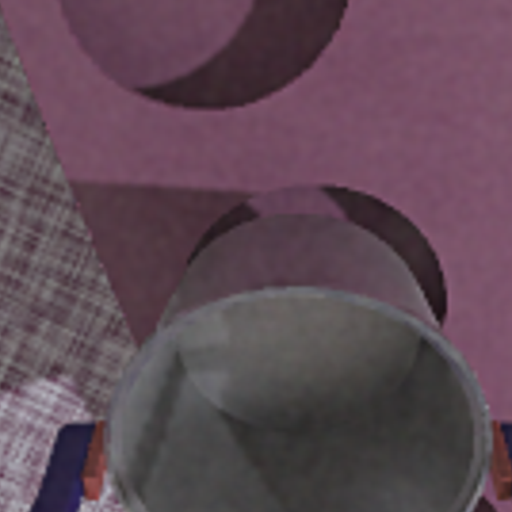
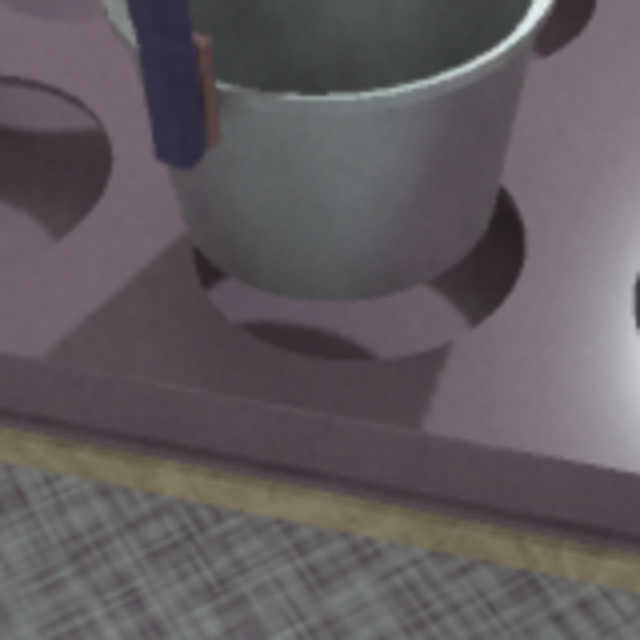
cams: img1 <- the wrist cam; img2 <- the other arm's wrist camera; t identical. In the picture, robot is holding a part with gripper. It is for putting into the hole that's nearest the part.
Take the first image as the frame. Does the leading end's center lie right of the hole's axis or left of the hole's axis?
left
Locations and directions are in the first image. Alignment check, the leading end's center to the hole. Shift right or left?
right
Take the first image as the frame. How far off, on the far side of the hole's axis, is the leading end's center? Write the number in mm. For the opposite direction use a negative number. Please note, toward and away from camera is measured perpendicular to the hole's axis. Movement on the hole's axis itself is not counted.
-1.8
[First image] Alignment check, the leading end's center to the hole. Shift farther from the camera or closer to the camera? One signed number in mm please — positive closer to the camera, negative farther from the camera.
-1.8
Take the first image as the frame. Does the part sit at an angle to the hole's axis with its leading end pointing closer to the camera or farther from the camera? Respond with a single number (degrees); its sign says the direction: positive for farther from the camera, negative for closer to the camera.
0
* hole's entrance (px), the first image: (313, 309)
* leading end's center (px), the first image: (297, 330)
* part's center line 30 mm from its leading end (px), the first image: (297, 426)
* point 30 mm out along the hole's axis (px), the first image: (315, 396)
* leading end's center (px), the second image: (337, 190)
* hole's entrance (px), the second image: (359, 238)
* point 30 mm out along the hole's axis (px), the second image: (355, 77)
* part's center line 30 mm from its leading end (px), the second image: (331, 15)
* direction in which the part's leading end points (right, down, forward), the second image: [0.03, 0.62, 0.78]
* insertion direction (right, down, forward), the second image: [0.03, 0.62, 0.78]
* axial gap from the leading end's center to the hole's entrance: 11.1 mm
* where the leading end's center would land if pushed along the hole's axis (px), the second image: (339, 245)
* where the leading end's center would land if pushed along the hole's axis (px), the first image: (297, 301)
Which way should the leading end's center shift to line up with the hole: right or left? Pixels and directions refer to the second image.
right
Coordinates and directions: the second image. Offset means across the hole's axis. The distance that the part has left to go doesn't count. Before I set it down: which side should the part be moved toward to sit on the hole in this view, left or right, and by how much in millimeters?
Right, 3.1 millimeters
